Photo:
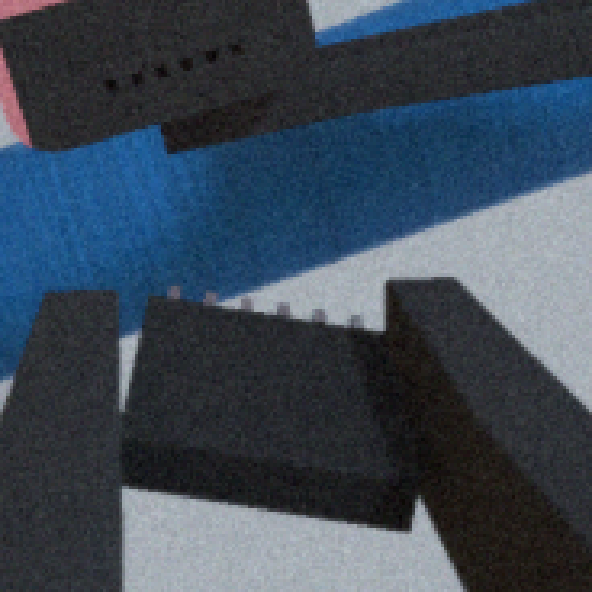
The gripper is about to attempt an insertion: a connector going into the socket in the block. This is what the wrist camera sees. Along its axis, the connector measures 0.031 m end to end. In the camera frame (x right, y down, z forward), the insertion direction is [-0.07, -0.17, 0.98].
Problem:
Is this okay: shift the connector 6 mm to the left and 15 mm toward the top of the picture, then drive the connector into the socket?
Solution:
No. Tilt the connector's rear end 6.7° to the right and 3.7° toward the top of the picture, pivoting on its tip. Twist it 24.3° anticlockwise, as seen from its rear end. Then make that move, and slide it straight in.

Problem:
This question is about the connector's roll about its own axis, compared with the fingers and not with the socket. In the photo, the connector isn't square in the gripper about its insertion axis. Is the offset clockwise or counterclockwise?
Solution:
Clockwise

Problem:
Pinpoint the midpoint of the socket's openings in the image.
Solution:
[173, 68]

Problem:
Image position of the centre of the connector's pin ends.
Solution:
[264, 305]

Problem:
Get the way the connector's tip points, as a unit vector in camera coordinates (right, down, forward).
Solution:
[0.05, -0.23, 0.97]

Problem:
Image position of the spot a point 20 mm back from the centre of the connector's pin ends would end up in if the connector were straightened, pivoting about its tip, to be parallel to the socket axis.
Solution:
[294, 393]

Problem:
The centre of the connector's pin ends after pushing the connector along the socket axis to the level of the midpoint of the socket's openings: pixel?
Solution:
[220, 173]
